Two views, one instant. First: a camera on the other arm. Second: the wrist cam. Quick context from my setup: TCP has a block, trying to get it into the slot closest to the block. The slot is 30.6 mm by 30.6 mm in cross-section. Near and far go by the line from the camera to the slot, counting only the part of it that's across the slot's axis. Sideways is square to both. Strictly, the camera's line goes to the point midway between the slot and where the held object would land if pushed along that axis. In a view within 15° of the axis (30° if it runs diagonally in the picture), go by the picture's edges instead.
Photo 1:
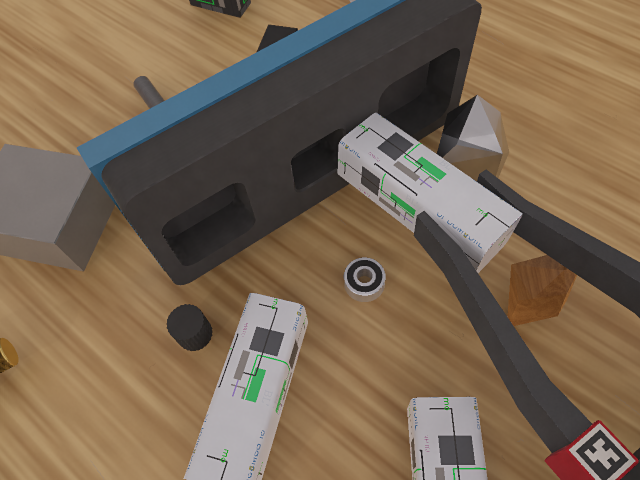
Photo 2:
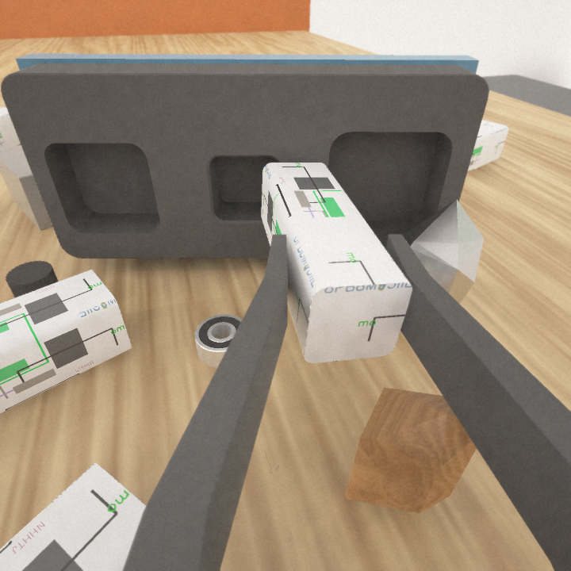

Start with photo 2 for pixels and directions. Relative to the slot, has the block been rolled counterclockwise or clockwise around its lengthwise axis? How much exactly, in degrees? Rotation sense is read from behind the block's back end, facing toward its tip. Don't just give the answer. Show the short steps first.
Across its tip, its midline runs from (261, 194) to (324, 192)
Matched to the slot, that would run from (261, 196) to (324, 191)
So it's rolled about 4° clockwise
So: 4° clockwise

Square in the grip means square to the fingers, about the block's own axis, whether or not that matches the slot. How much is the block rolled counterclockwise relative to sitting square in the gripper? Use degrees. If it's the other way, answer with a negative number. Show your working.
Across its tip, its midline runs from (261, 194) to (324, 192)
Square in the fingers, that would run from (261, 196) to (324, 191)
So it's rolled about 3° clockwise
So: -3

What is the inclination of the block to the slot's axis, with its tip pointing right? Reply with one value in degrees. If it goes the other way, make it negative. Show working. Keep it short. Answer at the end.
Tip at (293, 193)
50 mm back along its center line: (323, 255)
If it were straight, that would be at (297, 256)
The difference has a component of 26.1 px right
At about 2.89 px/mm, that's 26.1 / 2.89 = 9.0 mm
Its back end leans asin(9.0 / 50) = 10° that way, so its tip points left
So: -10
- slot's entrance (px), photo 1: (319, 161)
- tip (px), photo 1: (357, 144)
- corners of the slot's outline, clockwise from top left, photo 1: (290, 158), (343, 126), (345, 164), (297, 193)
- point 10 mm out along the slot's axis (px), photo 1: (331, 174)
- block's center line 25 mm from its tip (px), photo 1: (394, 171)
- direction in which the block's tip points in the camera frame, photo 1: [-0.71, -0.60, 0.37]
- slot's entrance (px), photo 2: (245, 191)
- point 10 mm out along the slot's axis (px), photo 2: (244, 201)
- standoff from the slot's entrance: 2.7 mm
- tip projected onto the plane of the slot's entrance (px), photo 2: (293, 190)
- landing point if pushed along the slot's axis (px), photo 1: (353, 140)

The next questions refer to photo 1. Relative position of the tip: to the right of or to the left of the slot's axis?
right

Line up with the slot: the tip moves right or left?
left
